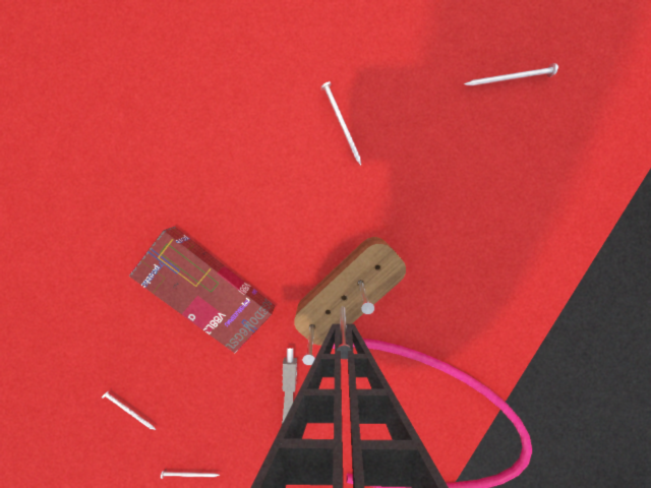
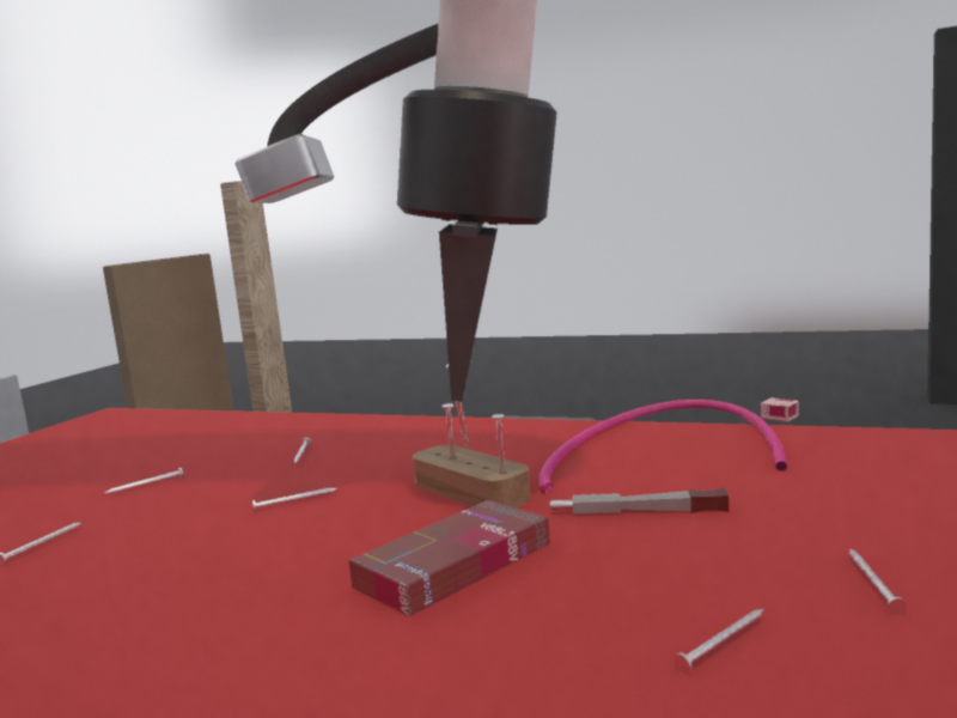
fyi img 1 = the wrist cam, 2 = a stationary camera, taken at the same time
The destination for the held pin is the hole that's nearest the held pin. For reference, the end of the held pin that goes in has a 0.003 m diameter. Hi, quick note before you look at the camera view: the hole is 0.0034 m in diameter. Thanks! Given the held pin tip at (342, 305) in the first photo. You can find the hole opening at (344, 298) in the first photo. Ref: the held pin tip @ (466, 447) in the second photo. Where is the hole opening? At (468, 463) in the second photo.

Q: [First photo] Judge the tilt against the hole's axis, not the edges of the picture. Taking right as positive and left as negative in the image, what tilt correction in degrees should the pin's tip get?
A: -2°

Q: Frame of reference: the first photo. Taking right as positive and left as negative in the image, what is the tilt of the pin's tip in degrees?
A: 2°

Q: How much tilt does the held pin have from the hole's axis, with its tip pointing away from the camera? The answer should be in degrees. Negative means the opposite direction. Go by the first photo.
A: 5

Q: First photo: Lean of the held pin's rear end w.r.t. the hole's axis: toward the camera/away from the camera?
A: Toward

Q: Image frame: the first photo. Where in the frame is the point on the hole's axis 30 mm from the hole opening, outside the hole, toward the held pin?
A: (347, 324)

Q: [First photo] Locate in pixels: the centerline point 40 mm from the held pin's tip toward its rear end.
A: (343, 341)

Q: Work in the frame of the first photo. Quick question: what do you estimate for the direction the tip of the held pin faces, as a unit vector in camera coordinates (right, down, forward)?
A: [0.05, -0.18, 0.98]

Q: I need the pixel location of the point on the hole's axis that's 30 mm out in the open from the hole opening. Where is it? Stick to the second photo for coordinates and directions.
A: (464, 412)

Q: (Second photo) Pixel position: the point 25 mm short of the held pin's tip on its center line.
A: (459, 405)

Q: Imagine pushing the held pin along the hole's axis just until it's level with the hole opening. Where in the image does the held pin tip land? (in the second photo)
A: (468, 463)

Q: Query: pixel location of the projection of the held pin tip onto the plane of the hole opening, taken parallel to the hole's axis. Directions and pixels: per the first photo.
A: (341, 298)
